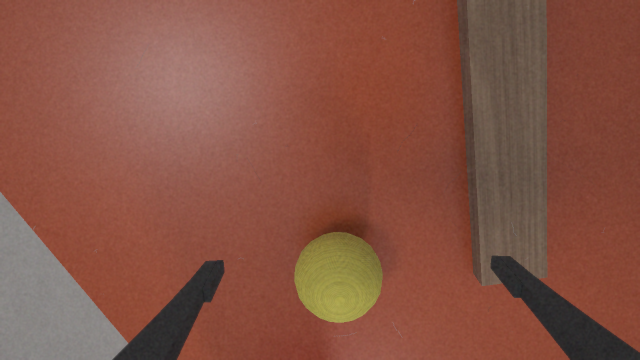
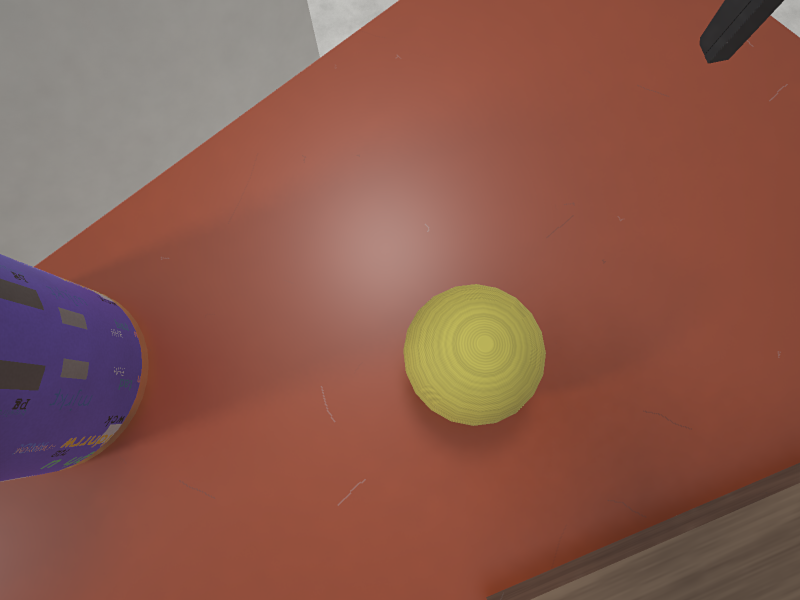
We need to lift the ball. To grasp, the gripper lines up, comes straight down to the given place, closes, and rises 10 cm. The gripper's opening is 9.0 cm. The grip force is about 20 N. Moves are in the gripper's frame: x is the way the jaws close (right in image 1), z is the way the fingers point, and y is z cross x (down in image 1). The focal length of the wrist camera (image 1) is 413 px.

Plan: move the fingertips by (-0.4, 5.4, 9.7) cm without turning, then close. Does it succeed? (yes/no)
yes

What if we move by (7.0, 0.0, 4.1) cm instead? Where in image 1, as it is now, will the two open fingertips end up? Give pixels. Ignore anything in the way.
(407, 216) and (617, 213)

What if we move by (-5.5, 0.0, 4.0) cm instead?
(119, 222) and (326, 219)
